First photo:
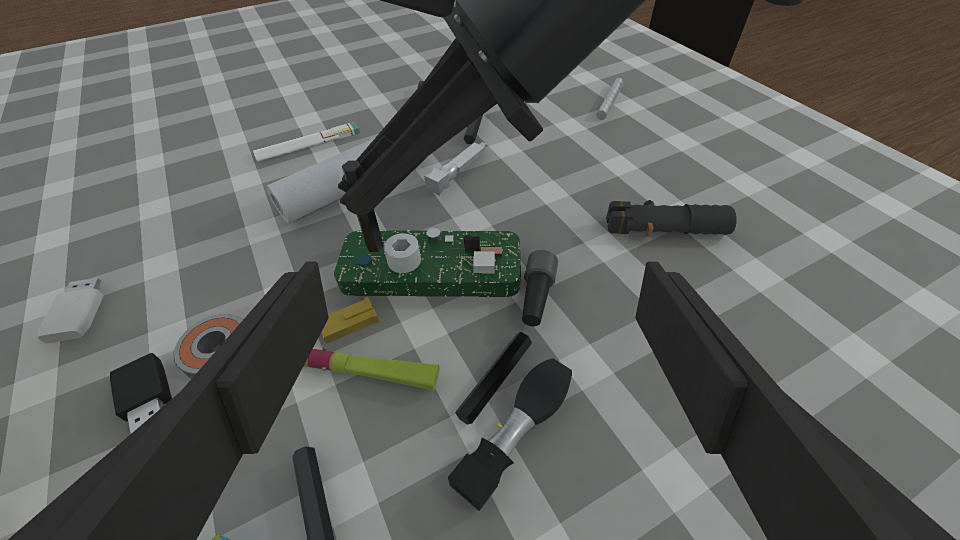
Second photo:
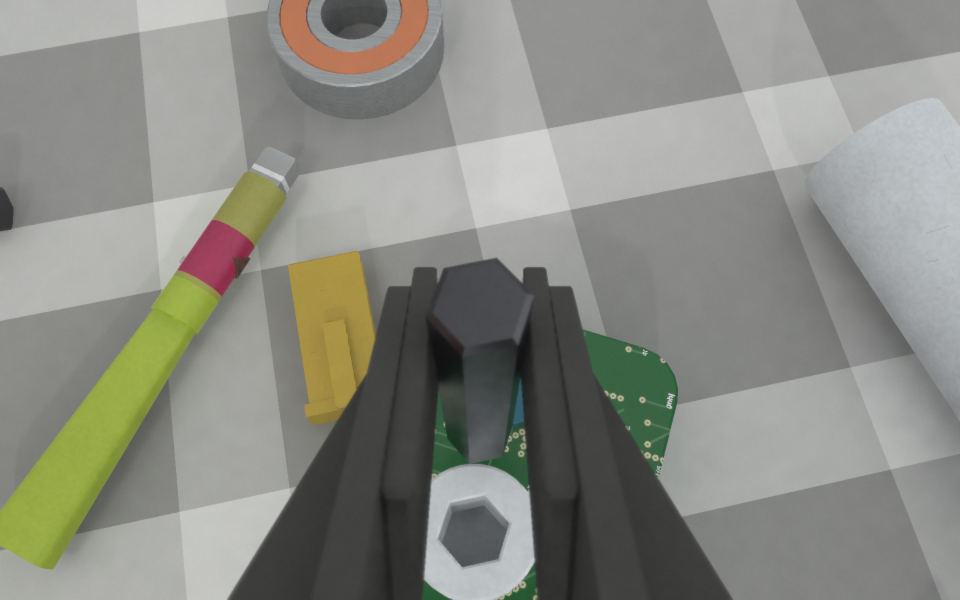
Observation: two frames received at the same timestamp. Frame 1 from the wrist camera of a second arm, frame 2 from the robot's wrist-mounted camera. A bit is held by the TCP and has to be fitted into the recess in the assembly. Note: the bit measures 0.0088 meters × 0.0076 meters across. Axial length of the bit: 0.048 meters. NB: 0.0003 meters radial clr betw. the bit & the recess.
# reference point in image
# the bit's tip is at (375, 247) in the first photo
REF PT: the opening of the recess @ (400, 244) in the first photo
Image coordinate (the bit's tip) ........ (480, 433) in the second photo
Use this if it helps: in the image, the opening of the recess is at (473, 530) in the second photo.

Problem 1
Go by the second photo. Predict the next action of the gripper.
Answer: Shift the bit 1 mm left and 12 mm toward the bottom of the picture. Then slide it straight in.
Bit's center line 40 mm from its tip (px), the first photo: (356, 181)
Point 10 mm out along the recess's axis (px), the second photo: (473, 522)
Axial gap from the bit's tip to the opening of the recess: 1 mm
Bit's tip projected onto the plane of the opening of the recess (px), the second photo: (480, 435)
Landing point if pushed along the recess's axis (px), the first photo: (375, 249)
